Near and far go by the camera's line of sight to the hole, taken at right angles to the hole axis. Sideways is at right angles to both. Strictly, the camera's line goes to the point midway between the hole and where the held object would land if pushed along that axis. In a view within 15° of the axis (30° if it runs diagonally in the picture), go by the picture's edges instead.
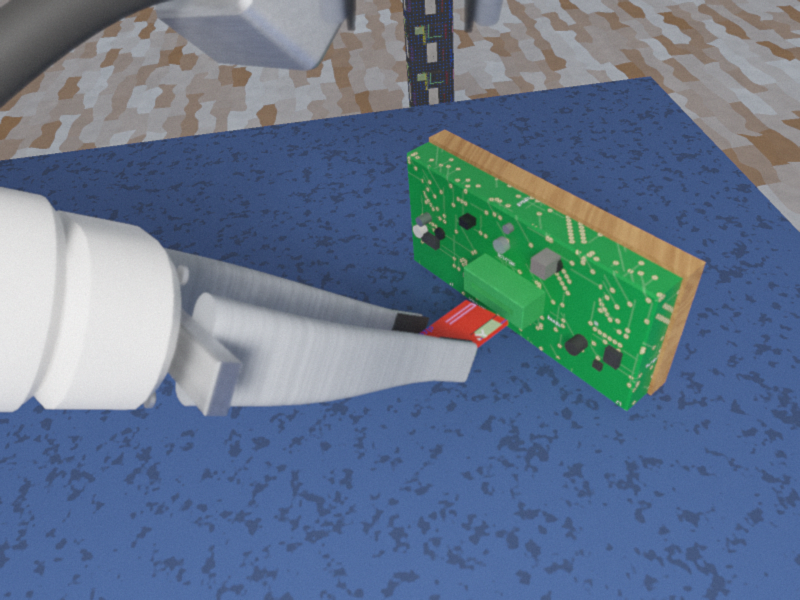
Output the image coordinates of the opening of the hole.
(491, 298)
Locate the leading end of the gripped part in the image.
(486, 311)
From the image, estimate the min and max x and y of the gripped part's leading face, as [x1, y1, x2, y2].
[466, 299, 508, 324]
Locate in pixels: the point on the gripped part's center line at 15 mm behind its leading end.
(460, 331)
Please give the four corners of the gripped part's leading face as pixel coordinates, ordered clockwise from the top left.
(466, 299), (507, 319), (508, 324), (467, 303)
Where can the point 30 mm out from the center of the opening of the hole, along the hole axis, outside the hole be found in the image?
(440, 333)
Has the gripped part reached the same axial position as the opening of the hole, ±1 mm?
no
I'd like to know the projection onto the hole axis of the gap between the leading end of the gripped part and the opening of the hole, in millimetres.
13.8 mm
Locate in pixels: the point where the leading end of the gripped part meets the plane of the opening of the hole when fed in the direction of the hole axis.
(510, 295)
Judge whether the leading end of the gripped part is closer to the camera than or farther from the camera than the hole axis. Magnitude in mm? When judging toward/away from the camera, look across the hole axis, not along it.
closer, 13.2 mm
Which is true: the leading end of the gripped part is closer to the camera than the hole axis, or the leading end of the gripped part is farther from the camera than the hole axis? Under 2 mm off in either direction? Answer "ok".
closer
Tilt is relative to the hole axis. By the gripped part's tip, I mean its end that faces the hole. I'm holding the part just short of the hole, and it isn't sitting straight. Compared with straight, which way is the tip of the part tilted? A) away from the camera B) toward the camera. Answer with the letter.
B
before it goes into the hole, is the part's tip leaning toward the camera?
yes
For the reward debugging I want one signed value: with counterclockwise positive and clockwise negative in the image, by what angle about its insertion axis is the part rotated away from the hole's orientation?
13°
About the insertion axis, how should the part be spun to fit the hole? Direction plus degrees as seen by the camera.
CW 13°
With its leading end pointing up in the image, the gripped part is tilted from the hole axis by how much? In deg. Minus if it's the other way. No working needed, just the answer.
2
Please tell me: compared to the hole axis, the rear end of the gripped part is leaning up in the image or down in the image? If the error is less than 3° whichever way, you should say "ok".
ok
